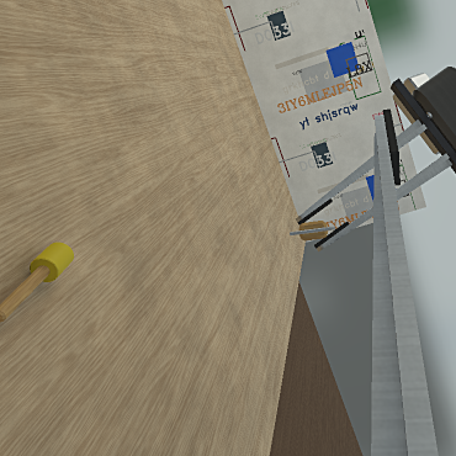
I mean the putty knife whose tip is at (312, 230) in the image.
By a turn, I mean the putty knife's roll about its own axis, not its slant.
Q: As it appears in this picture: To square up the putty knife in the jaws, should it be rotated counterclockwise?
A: Yes
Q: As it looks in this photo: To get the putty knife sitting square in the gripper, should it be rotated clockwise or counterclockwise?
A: Counterclockwise
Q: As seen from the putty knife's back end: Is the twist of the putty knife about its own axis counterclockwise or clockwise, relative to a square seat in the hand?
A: Counterclockwise
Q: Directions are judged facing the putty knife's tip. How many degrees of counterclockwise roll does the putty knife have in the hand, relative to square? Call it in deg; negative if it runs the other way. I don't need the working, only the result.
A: -28
